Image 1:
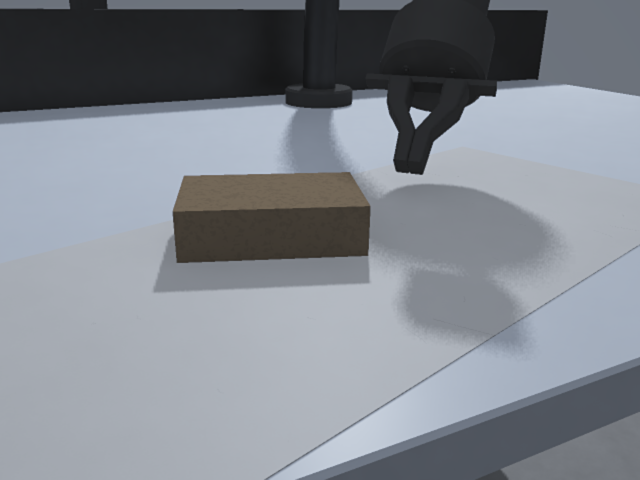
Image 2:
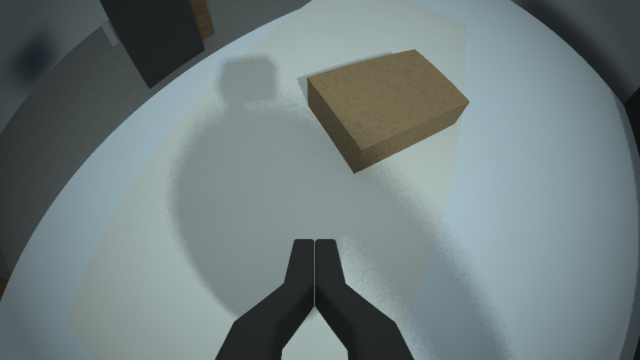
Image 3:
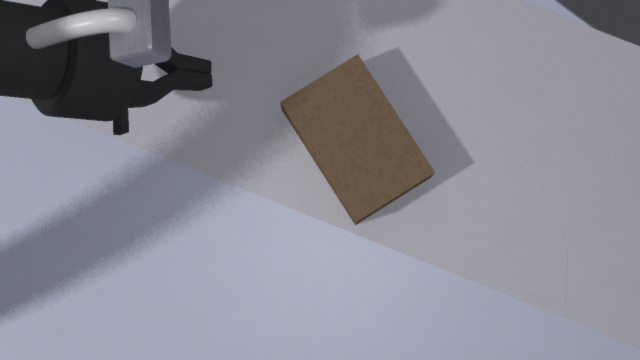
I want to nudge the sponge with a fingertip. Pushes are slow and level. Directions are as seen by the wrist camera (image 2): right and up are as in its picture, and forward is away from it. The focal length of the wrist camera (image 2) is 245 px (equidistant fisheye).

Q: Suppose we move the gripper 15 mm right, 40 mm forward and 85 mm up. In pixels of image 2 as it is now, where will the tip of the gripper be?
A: (338, 105)

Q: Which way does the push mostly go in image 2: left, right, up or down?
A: up

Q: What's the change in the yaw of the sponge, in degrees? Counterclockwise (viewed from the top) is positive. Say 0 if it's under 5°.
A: -15

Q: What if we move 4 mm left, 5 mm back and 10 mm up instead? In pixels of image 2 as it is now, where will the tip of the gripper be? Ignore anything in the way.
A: (304, 236)

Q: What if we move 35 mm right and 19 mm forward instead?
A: (376, 241)

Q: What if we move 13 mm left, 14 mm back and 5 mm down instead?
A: (284, 272)

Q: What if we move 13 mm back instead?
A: (314, 261)

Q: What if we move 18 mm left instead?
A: (277, 252)
